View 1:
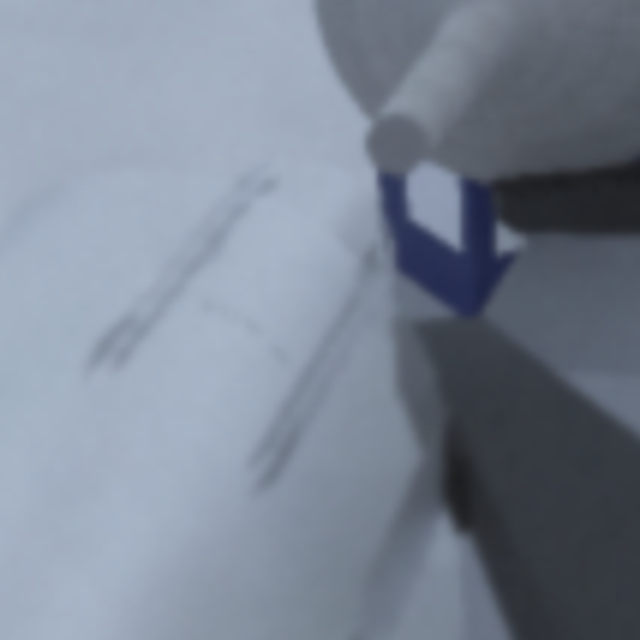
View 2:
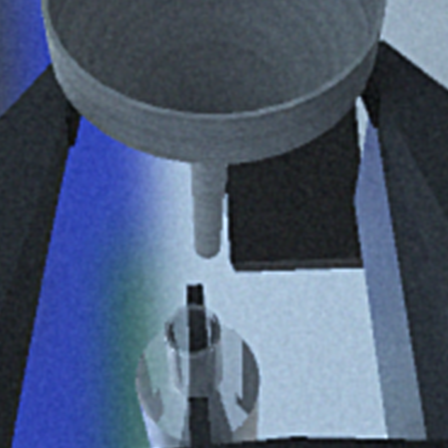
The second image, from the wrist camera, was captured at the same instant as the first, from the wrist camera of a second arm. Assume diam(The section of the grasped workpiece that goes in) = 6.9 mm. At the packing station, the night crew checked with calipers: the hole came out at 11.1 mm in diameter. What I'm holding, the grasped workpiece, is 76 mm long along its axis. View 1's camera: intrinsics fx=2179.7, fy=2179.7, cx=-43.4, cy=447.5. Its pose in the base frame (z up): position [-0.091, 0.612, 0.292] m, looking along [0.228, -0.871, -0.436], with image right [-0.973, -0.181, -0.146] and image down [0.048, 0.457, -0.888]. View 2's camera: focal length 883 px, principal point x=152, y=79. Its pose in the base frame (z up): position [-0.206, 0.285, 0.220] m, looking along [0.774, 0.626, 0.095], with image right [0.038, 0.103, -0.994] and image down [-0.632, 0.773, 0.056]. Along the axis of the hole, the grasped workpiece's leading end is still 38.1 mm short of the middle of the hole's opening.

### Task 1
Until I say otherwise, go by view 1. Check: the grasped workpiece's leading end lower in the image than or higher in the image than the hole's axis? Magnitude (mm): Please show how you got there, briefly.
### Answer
Leading end at x=396, y=144, hole at x=300, y=248
Gap along the axis ≈ 38.1 mm
Pushed straight in, it lands at x=285, y=311
Its miss has a component of 64.6 px down in the image
Scale that way ≈ 12.8 px/mm
Offset = 64.6 / 12.8 = 5.0 mm
Final answer: 5.0 mm lower

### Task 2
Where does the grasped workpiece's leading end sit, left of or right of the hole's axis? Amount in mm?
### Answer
0.8 mm left

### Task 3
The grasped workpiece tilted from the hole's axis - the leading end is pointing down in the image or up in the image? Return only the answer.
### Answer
up
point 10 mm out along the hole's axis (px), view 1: x=333, y=201
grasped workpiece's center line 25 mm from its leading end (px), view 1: x=451, y=72
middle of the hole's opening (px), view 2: x=192, y=330
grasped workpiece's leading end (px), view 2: x=207, y=246
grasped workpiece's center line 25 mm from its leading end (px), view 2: x=208, y=181
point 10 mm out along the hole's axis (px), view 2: x=190, y=312
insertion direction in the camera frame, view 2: [0.08, 0.63, 0.77]
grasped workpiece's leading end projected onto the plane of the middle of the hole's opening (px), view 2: x=212, y=323

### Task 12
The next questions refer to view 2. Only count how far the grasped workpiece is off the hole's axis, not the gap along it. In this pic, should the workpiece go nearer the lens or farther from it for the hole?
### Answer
Nearer
